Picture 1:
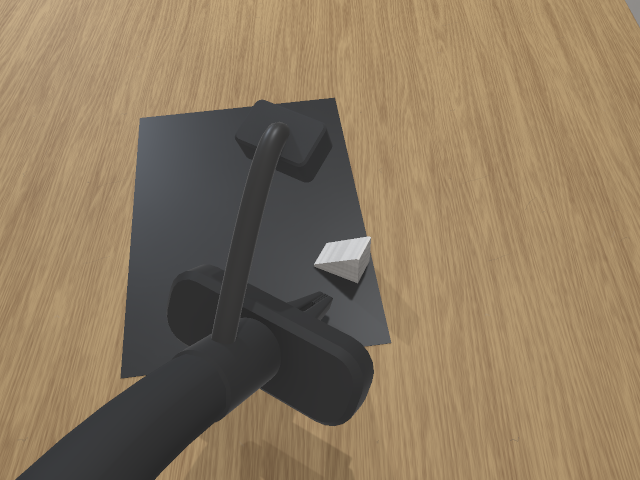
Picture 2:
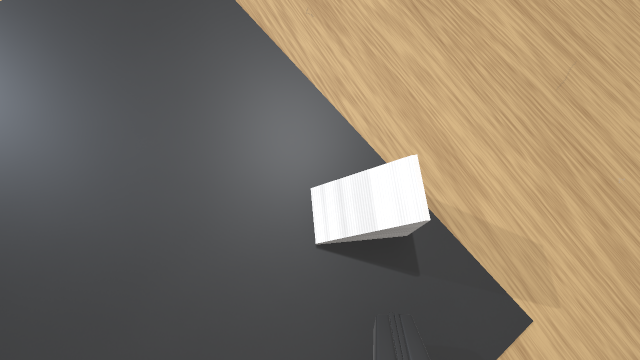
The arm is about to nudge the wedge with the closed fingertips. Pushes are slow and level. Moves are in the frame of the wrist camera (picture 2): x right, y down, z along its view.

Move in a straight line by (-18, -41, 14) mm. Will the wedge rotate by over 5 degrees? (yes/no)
yes

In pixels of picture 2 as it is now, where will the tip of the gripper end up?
(342, 207)

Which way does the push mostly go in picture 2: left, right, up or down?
up
